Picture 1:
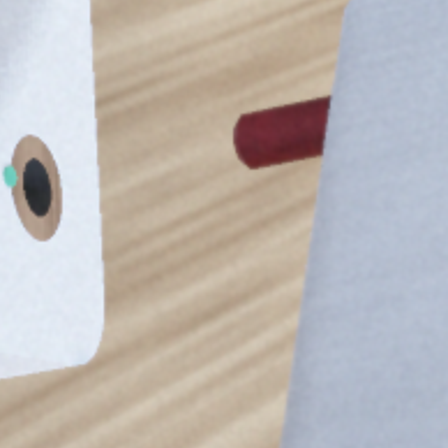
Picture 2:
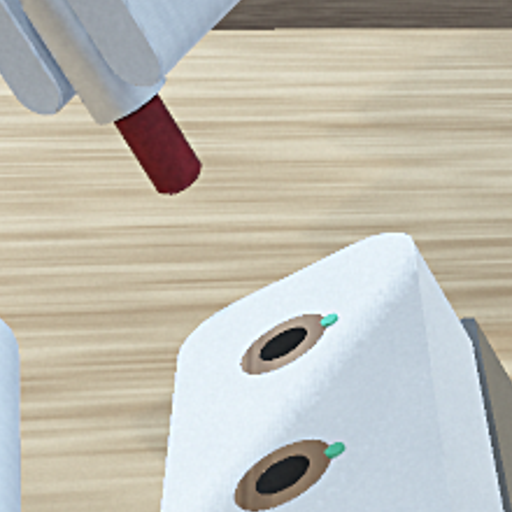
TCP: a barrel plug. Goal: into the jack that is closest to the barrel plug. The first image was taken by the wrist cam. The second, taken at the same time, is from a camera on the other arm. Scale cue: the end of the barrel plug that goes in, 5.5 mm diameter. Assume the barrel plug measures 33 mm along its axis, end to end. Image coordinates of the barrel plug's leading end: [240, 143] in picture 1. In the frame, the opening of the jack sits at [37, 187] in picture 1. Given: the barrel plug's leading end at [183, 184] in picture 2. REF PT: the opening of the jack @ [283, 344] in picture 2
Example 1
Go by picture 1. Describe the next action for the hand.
It's lined up and straight, so slide it straight in.
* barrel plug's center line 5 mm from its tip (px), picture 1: [288, 133]
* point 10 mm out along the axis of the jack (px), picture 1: [126, 168]
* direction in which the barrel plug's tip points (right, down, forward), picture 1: [-0.95, 0.23, 0.22]
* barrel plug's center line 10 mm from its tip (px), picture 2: [135, 108]
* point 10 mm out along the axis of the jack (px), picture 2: [238, 273]
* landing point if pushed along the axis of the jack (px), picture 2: [284, 344]
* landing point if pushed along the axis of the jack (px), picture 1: [36, 186]
